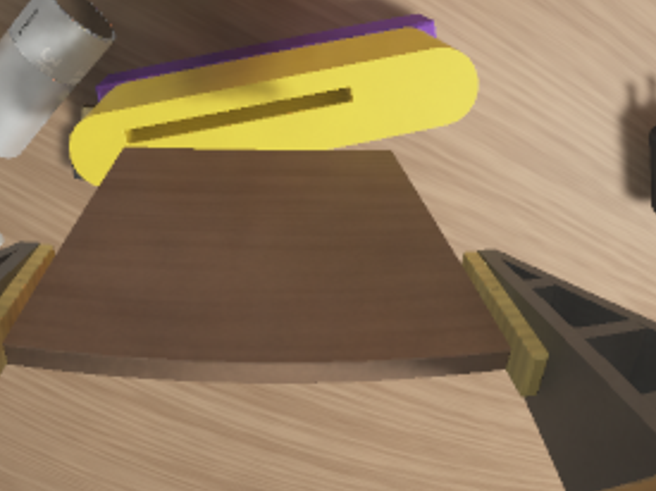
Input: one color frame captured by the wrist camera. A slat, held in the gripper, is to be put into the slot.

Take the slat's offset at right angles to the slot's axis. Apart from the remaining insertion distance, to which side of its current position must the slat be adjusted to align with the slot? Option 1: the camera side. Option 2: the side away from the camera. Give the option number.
1

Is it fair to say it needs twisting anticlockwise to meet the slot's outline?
Yes

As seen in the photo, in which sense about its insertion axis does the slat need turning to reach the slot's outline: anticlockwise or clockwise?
anticlockwise

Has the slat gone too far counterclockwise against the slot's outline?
No

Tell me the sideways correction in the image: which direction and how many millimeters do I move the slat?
Left, 6 mm
